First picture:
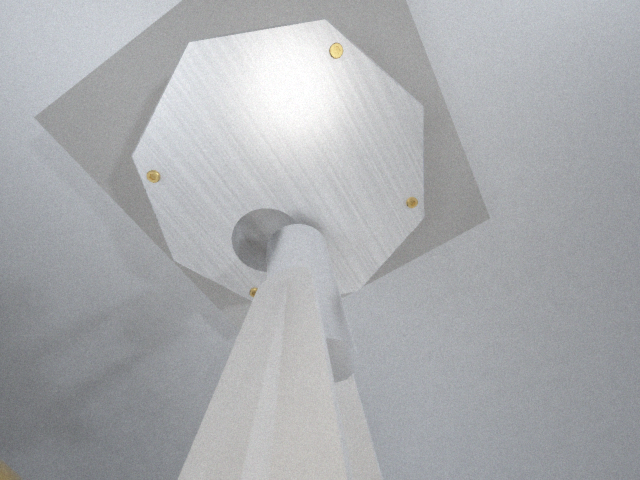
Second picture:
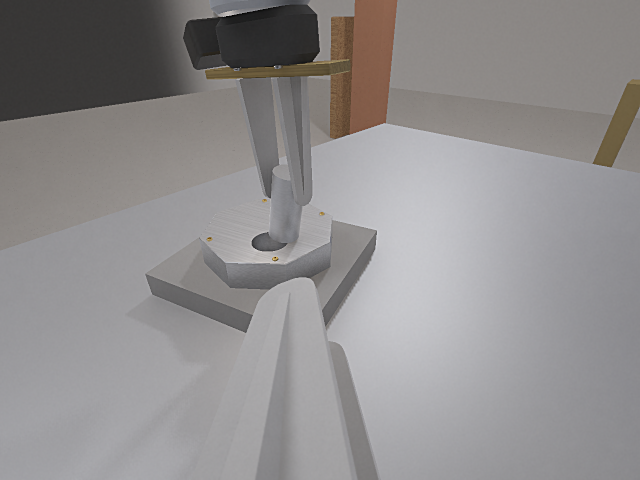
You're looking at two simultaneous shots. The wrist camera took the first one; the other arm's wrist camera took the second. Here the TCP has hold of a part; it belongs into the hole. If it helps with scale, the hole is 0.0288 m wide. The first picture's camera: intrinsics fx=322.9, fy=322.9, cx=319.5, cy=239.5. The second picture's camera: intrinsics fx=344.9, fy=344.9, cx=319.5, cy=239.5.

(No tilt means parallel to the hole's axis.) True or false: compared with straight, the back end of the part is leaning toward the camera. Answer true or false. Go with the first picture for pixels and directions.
false

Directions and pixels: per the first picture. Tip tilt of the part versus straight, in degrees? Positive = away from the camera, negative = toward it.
-9°
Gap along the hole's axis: 4.2 mm
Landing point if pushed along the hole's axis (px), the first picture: x=296, y=244
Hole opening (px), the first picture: x=267, y=241
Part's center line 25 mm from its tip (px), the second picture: x=286, y=206

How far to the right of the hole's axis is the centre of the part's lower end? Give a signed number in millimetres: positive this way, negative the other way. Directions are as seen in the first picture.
+11.8

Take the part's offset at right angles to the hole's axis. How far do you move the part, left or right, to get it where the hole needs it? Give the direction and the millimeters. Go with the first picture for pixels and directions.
11.8 mm left

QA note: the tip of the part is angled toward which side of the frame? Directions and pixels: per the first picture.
Left
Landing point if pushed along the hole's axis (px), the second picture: x=284, y=238
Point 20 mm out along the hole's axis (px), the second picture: x=267, y=218
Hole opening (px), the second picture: x=269, y=241

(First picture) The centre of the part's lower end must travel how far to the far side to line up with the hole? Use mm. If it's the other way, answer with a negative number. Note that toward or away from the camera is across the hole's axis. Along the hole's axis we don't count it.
-0.6
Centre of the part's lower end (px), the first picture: x=296, y=249
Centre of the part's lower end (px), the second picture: x=284, y=233
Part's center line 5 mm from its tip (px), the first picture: x=297, y=257
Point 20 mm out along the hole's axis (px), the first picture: x=263, y=266

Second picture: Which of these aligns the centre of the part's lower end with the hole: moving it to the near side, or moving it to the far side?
Near side
